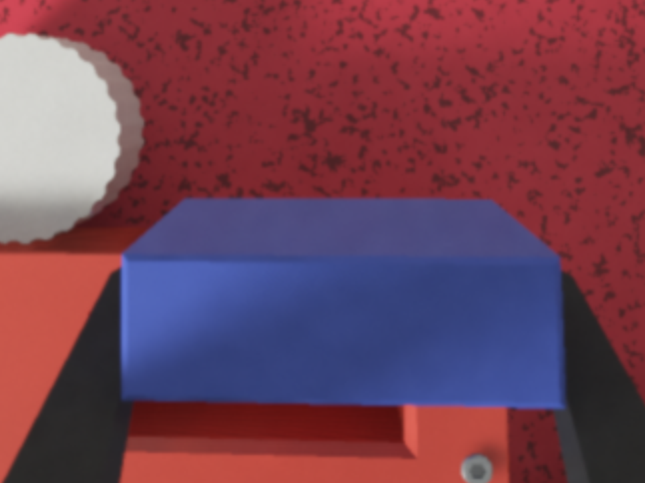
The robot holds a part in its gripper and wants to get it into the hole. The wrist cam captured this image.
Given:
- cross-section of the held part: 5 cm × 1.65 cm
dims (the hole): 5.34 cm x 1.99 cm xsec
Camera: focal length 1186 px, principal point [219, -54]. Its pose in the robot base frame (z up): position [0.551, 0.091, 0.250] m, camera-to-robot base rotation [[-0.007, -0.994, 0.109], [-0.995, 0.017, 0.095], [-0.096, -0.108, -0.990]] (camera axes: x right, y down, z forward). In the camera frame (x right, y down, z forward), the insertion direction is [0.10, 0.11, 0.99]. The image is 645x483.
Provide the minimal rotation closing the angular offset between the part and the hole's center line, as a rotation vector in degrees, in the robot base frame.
[0, 0, 0]

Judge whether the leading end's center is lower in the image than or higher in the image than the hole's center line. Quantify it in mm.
higher, 25.0 mm

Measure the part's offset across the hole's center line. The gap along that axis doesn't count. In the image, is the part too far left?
No

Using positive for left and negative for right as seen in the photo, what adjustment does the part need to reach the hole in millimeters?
+15.5 mm

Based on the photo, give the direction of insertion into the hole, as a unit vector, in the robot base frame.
[0.00, 0.00, -1.00]

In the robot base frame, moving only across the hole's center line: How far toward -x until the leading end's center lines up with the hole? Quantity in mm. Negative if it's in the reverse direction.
24.9

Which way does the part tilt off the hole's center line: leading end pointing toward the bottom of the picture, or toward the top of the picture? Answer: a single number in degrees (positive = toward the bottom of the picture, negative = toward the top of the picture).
0

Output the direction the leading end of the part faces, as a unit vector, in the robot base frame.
[0.01, 0.00, -1.00]
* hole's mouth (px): [249, 383]
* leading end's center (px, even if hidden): [337, 249]
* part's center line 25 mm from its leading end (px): [337, 275]
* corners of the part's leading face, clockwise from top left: [190, 202], [486, 203], [488, 297], [190, 294]
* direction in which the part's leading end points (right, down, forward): [0.10, 0.10, 0.99]
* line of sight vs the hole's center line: 15°
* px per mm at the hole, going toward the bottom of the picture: 5.9
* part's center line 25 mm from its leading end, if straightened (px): [337, 274]
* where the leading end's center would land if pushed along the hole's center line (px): [337, 238]
